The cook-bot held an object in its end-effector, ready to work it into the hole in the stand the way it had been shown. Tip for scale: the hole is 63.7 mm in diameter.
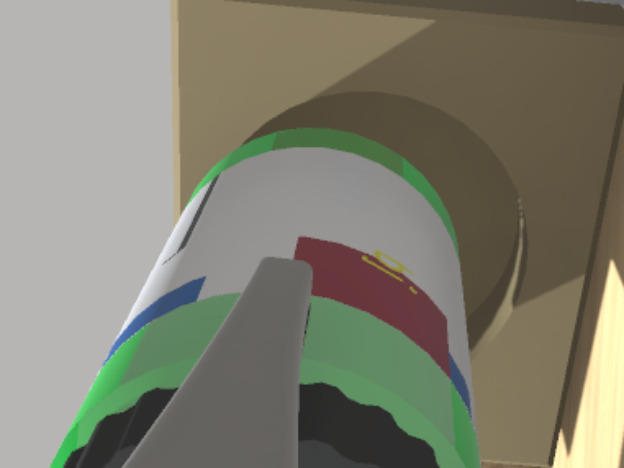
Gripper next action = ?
Shift the object 8.9 mm right. Then slide it straight in.

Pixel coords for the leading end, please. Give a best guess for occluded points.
(318, 265)

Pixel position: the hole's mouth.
(365, 255)

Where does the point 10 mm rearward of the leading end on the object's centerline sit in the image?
(314, 285)

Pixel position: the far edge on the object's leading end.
(303, 378)

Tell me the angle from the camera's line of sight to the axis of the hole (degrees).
22 degrees

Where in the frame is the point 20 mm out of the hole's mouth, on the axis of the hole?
(361, 297)

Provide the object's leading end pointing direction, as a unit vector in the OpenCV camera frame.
[0.03, -0.52, 0.85]

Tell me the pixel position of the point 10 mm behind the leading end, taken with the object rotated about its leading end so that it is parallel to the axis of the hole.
(314, 285)

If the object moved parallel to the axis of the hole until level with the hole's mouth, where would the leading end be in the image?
(319, 261)
